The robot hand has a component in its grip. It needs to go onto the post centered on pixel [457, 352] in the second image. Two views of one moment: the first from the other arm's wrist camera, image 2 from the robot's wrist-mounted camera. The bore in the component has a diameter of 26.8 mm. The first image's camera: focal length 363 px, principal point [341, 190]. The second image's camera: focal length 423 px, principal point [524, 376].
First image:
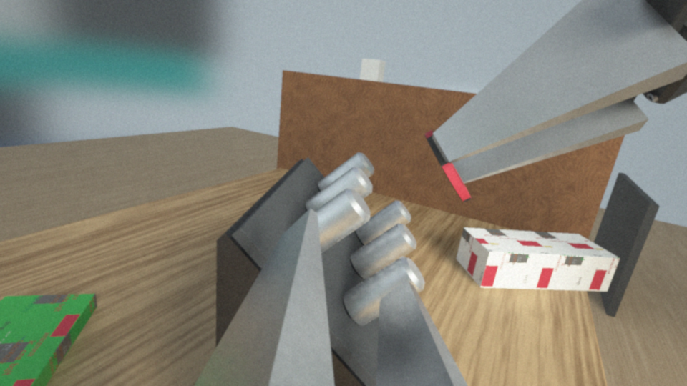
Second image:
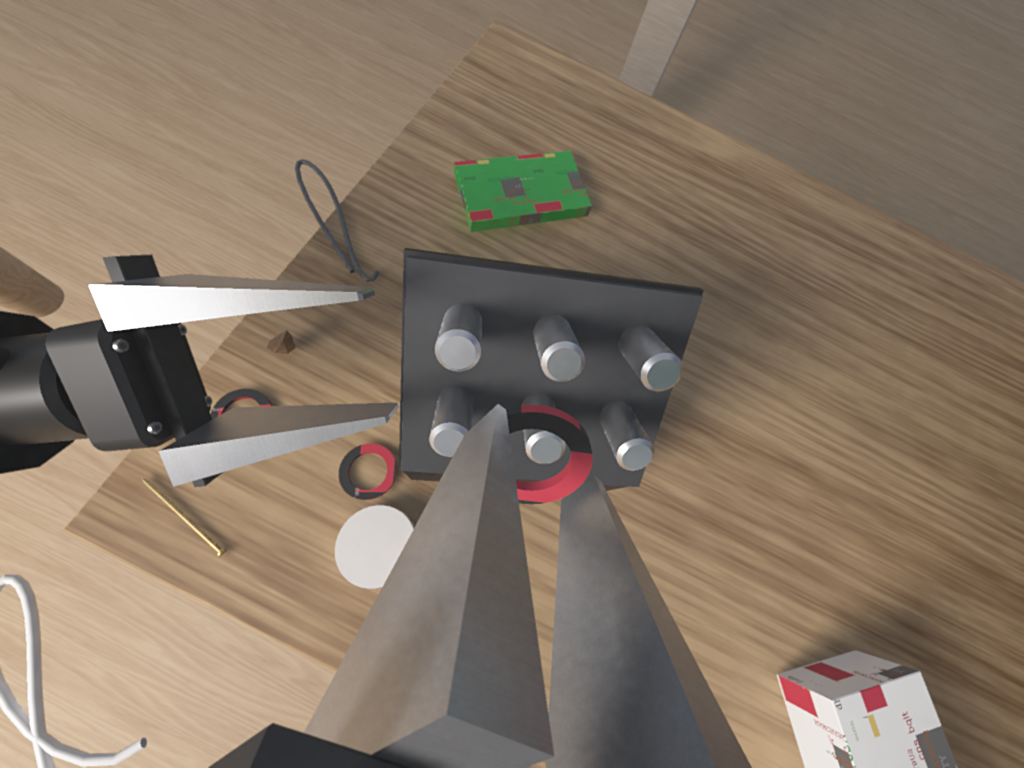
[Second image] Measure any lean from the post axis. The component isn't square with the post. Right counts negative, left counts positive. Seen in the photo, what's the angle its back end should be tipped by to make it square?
-4°

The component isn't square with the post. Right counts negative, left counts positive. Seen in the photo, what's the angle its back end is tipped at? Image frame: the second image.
4°

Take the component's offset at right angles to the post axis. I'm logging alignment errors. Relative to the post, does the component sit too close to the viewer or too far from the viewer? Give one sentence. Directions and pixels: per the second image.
It sits too far from the viewer.

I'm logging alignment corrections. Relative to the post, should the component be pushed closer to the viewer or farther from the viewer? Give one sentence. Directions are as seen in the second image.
It should be pushed closer to the viewer.

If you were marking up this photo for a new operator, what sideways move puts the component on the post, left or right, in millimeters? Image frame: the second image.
Left, 26 mm

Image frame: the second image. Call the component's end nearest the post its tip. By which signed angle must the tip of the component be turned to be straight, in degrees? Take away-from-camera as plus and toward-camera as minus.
+5°
